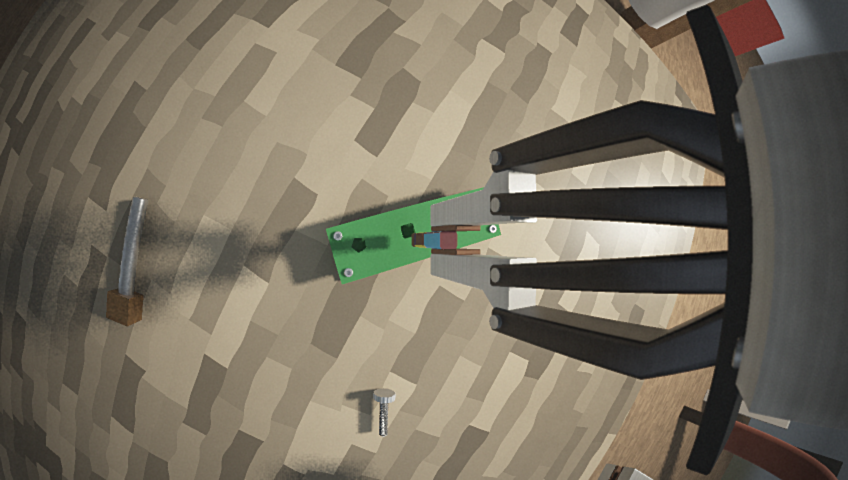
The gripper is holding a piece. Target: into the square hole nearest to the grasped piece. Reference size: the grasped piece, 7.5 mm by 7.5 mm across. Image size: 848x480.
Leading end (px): (418, 239)
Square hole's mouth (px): (408, 230)
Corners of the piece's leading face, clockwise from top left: (411, 233), (424, 233), (424, 246), (411, 246)
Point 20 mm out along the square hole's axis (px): (416, 229)
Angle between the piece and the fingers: 11°
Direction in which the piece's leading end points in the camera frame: [-0.28, 0.00, 0.96]
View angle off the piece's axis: 15°
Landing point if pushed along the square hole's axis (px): (413, 239)
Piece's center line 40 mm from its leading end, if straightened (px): (442, 239)
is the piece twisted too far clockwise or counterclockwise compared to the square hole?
clockwise
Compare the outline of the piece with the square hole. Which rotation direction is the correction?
Counterclockwise
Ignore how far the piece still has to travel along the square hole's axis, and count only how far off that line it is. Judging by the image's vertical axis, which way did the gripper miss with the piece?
Down
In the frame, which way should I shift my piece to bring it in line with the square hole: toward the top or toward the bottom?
top
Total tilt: 0°
